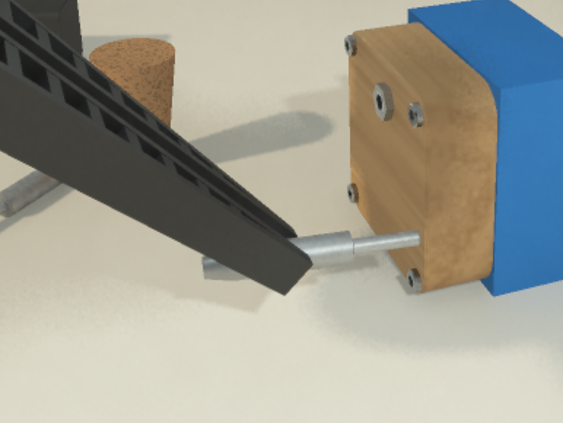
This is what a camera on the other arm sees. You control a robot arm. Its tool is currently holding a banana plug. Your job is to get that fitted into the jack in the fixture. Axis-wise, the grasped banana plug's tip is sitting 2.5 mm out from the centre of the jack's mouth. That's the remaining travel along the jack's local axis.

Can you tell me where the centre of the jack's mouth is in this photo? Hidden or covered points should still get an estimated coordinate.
[379, 102]

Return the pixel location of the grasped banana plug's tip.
[419, 237]

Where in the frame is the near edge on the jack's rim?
[381, 101]

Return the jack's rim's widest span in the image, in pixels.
16 px

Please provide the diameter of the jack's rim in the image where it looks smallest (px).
5 px

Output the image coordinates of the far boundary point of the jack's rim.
[377, 103]

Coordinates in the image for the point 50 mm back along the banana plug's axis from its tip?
[221, 265]

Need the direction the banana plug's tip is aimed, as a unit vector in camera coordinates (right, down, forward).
[0.96, -0.09, 0.26]

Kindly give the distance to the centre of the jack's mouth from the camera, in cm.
30.3 cm

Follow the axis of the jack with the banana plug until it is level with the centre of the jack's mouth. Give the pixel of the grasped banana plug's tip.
[428, 235]

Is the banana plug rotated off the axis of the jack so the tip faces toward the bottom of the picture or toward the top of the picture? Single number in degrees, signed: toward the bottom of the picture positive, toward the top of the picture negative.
4

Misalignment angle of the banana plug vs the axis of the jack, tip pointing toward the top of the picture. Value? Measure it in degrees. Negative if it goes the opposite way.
-4

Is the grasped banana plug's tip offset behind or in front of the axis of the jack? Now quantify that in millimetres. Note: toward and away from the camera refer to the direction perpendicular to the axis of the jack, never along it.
in front, 20 mm

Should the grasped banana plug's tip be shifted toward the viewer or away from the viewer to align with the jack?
away

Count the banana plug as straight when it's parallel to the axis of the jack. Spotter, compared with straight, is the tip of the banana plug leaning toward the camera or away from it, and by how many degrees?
Toward the camera, 5°

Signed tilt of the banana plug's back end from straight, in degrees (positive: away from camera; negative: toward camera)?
+5°

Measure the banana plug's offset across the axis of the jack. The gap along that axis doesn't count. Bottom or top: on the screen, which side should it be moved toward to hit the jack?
top
